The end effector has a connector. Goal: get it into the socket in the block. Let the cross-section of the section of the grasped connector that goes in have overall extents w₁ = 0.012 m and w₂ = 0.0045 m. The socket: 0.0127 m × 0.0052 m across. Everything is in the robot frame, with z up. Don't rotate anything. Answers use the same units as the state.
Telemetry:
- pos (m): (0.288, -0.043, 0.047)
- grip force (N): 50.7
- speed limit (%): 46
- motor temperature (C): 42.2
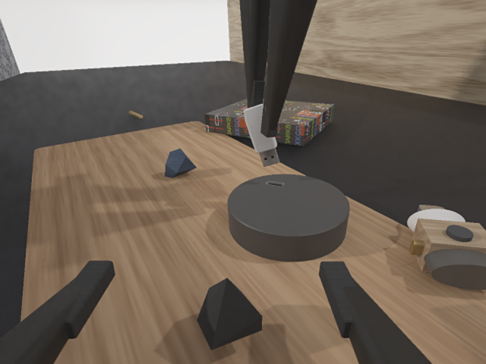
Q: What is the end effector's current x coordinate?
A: 0.288 m

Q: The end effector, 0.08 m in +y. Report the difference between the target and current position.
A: (0.000, 0.080, 0.000)
